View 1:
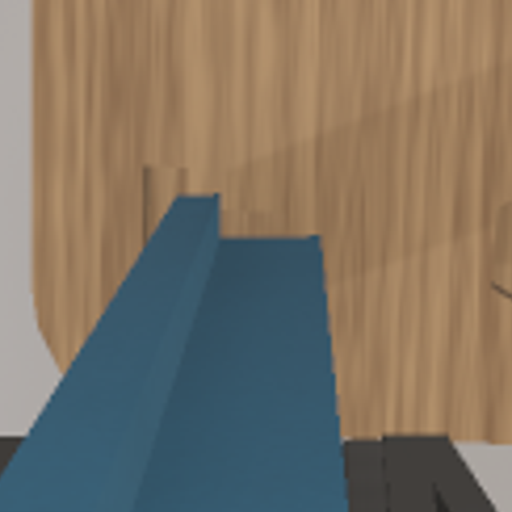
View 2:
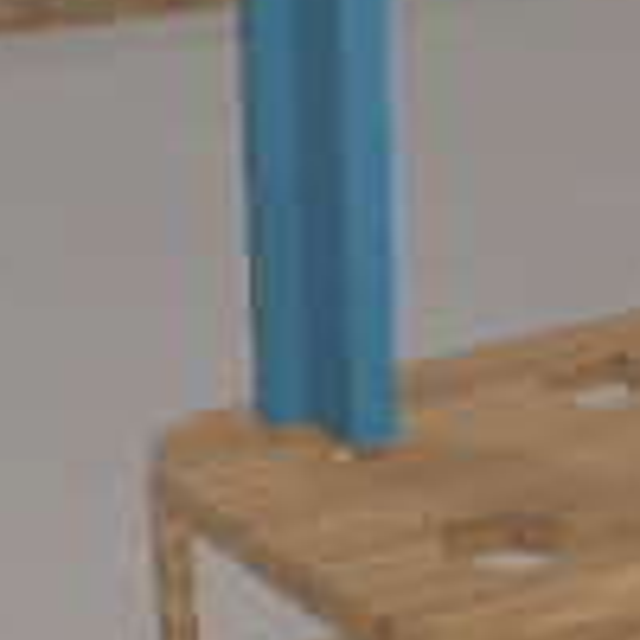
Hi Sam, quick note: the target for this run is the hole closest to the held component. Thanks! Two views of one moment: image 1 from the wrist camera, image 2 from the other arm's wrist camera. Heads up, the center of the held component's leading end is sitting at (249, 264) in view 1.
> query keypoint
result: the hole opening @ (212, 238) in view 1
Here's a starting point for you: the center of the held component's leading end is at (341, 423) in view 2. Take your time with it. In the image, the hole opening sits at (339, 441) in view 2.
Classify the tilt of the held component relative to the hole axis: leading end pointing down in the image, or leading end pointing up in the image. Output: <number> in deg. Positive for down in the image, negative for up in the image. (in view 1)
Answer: 0
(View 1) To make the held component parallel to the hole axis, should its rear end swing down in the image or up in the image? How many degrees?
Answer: 0°
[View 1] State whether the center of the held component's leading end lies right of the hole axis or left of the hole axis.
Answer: right
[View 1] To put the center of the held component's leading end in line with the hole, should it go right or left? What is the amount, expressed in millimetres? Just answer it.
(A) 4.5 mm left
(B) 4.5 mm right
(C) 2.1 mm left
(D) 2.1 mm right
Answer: A
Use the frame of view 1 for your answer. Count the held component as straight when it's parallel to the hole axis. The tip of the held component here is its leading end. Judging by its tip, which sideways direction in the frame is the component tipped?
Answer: Left
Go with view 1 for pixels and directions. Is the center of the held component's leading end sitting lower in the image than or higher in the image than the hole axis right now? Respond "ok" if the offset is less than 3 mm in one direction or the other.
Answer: ok
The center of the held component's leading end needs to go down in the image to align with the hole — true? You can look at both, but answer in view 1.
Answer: no
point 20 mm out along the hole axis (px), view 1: (190, 272)
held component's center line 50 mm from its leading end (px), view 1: (226, 394)
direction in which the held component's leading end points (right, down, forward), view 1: [-0.02, -0.14, 0.99]
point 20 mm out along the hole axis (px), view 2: (331, 288)
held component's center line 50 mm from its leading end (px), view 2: (328, 25)
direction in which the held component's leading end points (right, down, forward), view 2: [0.00, 0.95, 0.32]
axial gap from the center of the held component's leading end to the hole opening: 4.2 mm
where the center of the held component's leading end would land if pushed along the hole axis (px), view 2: (343, 455)
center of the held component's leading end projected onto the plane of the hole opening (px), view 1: (252, 257)
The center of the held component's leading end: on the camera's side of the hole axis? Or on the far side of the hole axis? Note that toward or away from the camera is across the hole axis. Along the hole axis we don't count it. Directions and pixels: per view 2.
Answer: camera's side
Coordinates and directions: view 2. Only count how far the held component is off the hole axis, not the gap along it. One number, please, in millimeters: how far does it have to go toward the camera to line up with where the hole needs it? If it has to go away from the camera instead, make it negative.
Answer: -5.0 mm
